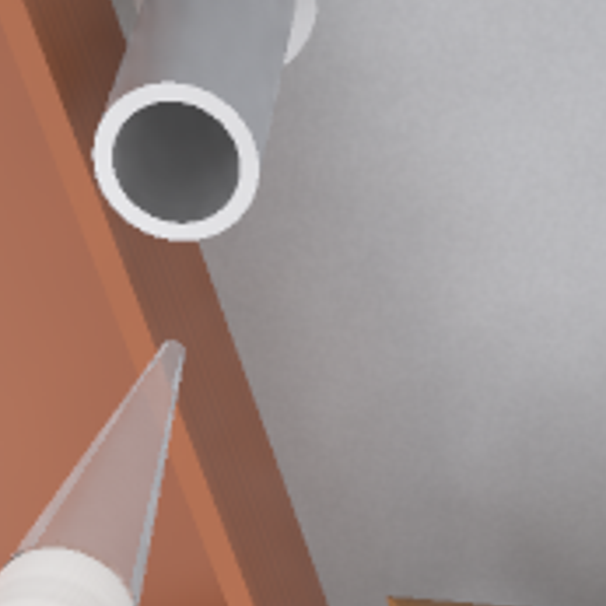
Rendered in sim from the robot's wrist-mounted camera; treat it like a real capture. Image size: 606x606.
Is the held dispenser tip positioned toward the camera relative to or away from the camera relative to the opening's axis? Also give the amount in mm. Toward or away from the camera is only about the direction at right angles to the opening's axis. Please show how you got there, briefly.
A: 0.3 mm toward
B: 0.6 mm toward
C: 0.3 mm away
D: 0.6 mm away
Leading end at (173, 351), opening at (176, 163)
Gap along the axis ≈ 29.9 mm
Pushed straight in, it lands at (215, 183)
Its miss has a component of 7.2 px away from the camera
Scale that way ≈ 11.27 px/mm
Offset = 7.2 / 11.27 = 0.6 mm
Answer: D

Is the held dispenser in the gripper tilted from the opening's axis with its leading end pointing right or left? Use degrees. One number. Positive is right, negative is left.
4

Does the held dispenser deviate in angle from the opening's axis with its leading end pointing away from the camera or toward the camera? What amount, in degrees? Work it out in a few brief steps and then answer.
Leading end at (173, 351)
30 mm back along its center line: (94, 536)
If it were straight, that would be at (118, 568)
The difference has a component of 23.3 px toward the camera
At about 13.13 px/mm, that's 23.3 / 13.13 = 1.8 mm
Its tail end leans asin(1.8 / 30) = 3° that way, so its leading end points away from the camera
Answer: Away, 3°

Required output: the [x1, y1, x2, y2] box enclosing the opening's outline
[112, 101, 240, 223]

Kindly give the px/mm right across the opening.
12.4

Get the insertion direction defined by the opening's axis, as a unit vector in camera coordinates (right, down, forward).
[0.00, -0.63, 0.78]

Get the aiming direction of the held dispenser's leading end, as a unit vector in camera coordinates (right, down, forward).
[0.04, -0.57, 0.82]
